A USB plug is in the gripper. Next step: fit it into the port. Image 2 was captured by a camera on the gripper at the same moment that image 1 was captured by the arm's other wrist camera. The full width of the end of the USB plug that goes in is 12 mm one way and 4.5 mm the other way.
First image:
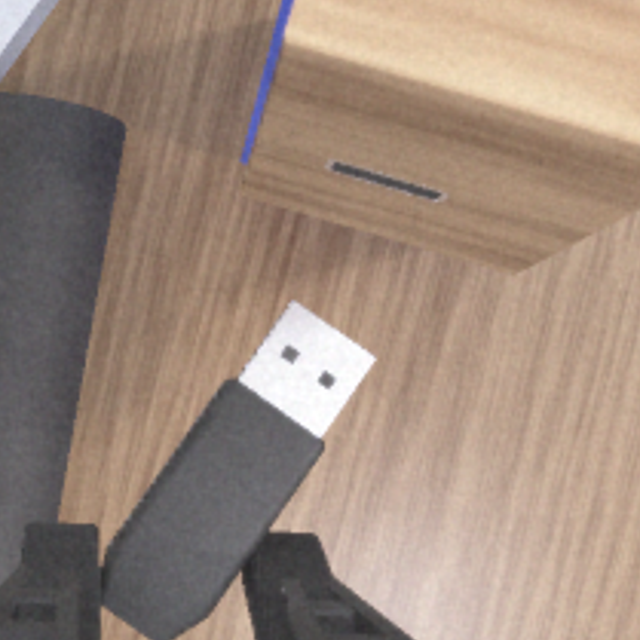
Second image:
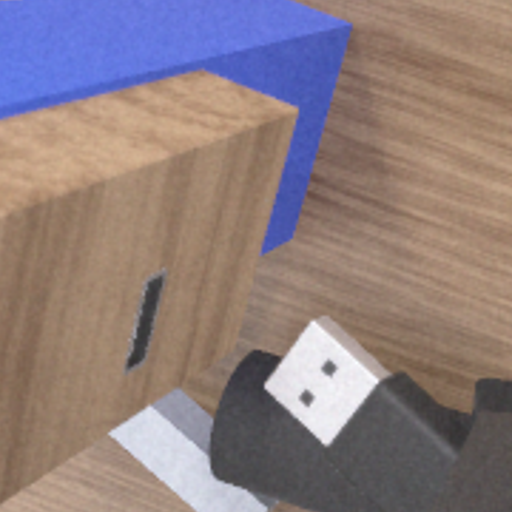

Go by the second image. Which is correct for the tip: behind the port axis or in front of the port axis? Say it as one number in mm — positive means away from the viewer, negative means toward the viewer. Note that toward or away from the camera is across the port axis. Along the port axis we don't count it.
+9.2

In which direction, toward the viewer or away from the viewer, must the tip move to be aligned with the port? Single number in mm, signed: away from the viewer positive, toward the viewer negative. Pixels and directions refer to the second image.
-9.2

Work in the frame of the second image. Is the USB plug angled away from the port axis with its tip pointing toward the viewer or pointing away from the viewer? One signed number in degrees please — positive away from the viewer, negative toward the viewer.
-2

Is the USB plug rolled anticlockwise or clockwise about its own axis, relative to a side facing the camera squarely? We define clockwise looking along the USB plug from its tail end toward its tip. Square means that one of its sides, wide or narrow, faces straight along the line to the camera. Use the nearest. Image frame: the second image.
Anticlockwise

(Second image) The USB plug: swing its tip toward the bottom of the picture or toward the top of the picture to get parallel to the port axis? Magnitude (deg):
19° down
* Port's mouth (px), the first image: [385, 181]
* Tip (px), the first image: [332, 330]
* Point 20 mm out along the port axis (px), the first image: [333, 351]
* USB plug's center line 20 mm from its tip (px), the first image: [236, 467]
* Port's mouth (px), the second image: [145, 322]
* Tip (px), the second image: [294, 350]
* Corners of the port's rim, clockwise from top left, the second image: [146, 282], [164, 273], [144, 359], [125, 371]
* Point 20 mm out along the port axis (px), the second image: [285, 384]
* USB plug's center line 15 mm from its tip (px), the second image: [377, 427]
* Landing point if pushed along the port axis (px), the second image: [182, 301]
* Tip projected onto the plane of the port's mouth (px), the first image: [373, 196]
